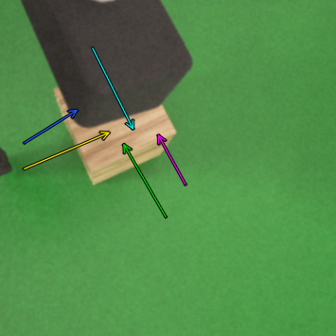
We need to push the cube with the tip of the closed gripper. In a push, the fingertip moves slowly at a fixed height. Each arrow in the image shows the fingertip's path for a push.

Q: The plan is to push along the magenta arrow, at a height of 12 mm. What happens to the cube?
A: It slides, and turns counterclockwise by about 25° (seen from above).
